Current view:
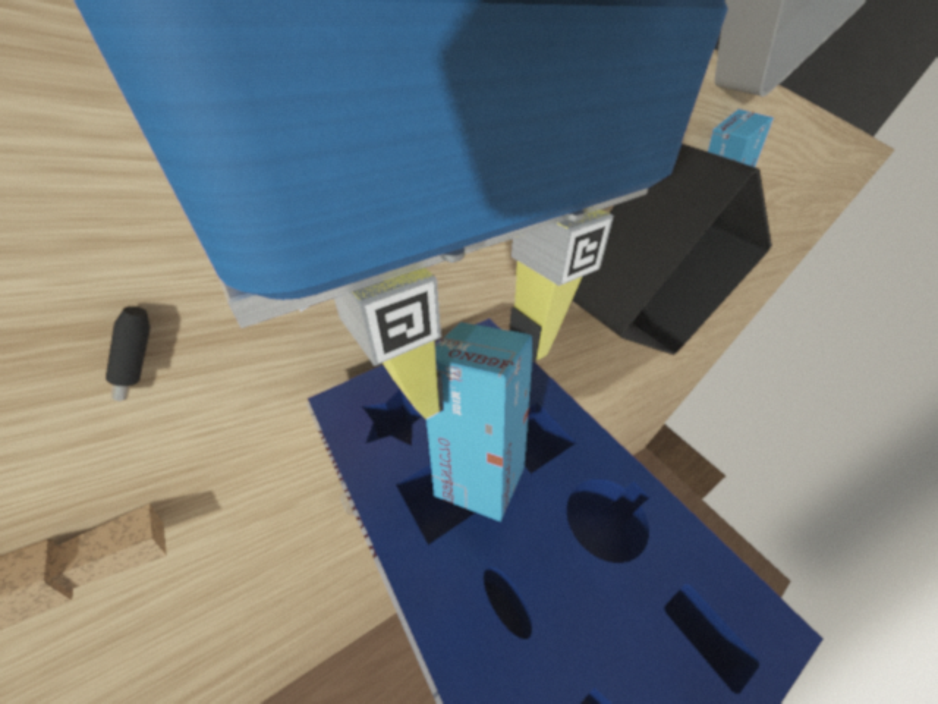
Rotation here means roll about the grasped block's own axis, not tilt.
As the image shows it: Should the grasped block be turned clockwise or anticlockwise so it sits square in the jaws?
clockwise

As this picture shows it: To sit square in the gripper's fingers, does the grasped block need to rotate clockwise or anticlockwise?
clockwise

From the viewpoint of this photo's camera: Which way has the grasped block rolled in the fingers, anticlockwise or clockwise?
anticlockwise
